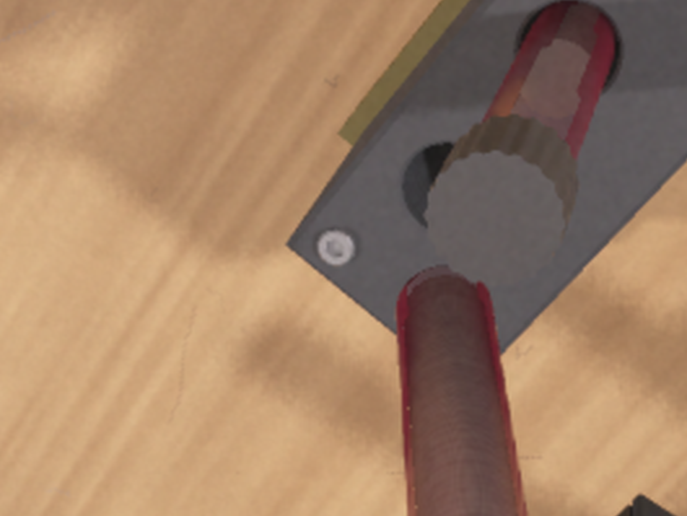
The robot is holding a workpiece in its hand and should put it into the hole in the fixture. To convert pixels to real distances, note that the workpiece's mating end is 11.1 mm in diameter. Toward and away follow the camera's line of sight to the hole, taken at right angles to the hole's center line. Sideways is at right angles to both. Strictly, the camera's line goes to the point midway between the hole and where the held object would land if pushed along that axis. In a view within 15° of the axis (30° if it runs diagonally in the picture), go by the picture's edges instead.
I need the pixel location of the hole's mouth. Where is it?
(448, 191)
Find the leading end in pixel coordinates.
(443, 307)
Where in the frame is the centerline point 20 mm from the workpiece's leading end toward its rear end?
(452, 385)
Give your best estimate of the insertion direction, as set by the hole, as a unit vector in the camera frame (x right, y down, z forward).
[0.22, -0.52, 0.83]
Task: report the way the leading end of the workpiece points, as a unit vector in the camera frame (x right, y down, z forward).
[0.00, -0.54, 0.84]
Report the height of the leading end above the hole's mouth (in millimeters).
37.0
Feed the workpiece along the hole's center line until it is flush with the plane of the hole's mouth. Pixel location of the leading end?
(494, 197)
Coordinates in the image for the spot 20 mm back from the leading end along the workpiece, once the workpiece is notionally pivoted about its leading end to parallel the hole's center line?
(410, 381)
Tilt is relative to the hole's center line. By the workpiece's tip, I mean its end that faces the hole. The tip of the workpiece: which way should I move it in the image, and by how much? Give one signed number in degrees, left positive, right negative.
-12°
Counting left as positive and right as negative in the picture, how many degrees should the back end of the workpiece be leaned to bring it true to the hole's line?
12°
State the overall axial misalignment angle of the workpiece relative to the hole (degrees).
13
